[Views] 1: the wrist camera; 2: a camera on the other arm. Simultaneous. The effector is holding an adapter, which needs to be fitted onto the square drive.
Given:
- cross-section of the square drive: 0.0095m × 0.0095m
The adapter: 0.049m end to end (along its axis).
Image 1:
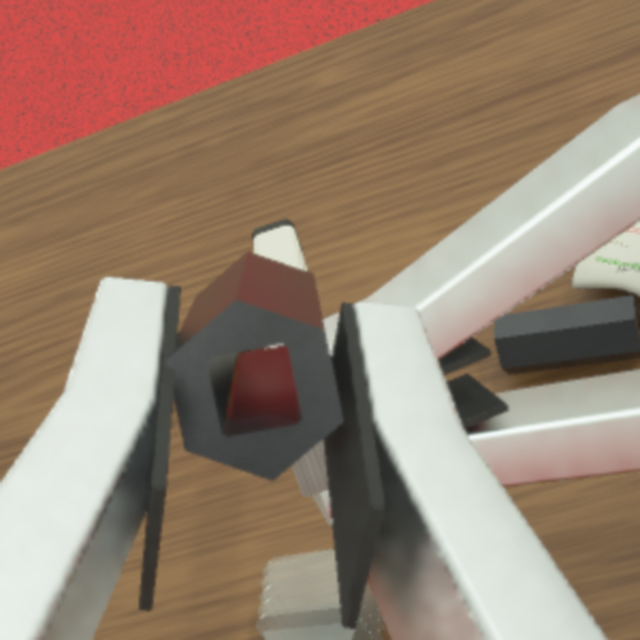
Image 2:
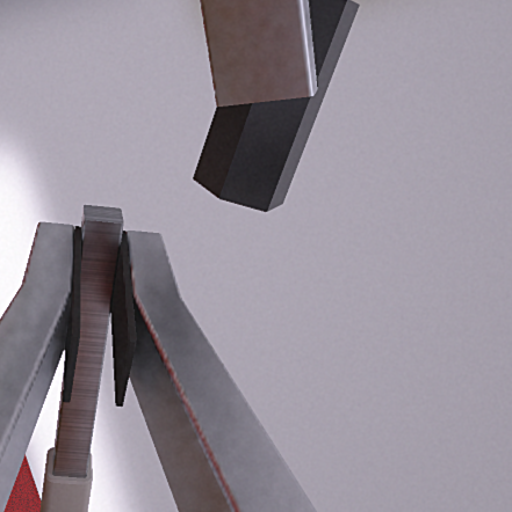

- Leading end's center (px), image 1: (261, 318)
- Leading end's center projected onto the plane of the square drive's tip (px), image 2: (230, 225)

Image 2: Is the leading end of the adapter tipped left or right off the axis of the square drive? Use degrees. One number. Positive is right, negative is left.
-8

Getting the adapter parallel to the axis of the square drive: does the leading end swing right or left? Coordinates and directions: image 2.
Right

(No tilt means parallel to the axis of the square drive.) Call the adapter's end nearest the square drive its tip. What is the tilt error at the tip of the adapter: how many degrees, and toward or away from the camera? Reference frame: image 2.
2° toward the camera

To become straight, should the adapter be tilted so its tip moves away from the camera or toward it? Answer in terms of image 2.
It should be tilted so its tip moves away from the camera.
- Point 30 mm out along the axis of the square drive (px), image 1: (337, 553)
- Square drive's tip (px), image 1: (320, 466)
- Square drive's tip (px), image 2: (103, 213)

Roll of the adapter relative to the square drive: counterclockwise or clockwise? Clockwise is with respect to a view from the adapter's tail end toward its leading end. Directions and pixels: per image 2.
Clockwise

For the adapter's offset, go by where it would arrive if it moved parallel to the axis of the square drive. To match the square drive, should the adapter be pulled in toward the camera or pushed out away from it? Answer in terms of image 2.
Pulled in
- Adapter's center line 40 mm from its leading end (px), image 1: (256, 374)
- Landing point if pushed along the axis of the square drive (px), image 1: (259, 302)
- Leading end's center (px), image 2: (237, 192)
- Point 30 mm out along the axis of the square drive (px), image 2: (119, 93)
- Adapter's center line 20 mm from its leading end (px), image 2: (265, 114)

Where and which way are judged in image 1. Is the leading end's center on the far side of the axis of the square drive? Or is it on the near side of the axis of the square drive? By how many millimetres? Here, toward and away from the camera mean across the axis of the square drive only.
Near side, 31.0 mm

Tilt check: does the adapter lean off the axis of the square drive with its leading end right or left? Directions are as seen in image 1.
Right
